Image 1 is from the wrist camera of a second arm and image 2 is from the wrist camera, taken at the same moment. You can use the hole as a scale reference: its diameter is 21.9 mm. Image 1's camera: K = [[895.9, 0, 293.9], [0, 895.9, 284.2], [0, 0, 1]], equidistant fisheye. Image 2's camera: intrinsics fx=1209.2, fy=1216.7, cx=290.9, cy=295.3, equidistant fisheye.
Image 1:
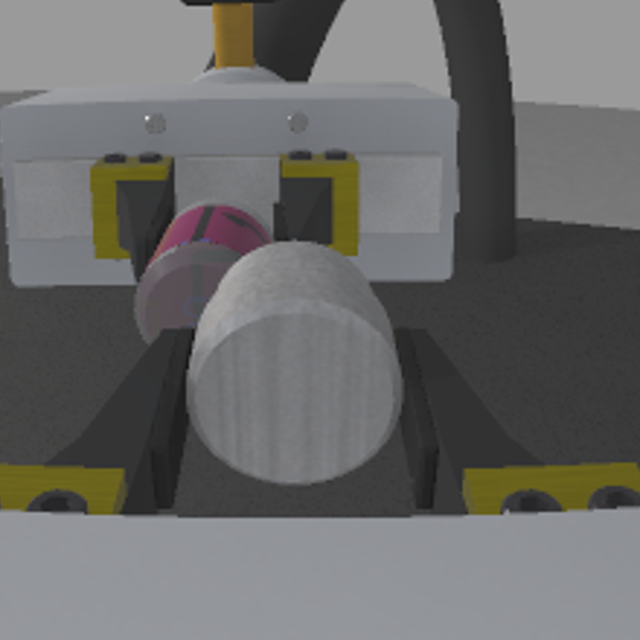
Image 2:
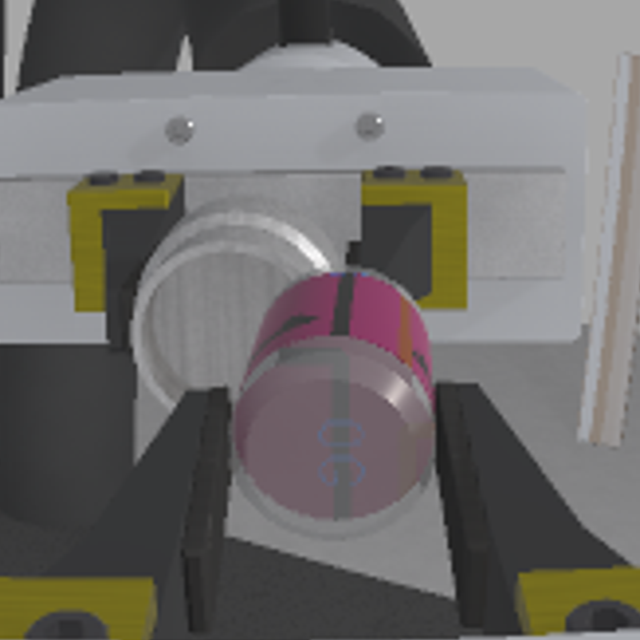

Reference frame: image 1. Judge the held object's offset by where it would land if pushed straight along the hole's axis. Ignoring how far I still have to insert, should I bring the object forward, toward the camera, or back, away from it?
I should bring it forward.

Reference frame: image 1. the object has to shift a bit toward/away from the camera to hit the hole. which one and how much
toward, 2 mm
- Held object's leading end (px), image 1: (199, 317)
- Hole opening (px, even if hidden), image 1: (294, 317)
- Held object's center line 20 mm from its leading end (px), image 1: (213, 271)
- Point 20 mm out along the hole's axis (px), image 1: (294, 265)
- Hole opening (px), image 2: (229, 339)
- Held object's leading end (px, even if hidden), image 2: (344, 342)
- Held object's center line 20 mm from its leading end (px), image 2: (336, 409)
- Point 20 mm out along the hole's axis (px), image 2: (207, 394)
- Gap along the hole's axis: 1 mm
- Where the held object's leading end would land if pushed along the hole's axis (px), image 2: (344, 340)
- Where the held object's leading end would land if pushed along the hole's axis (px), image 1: (199, 318)
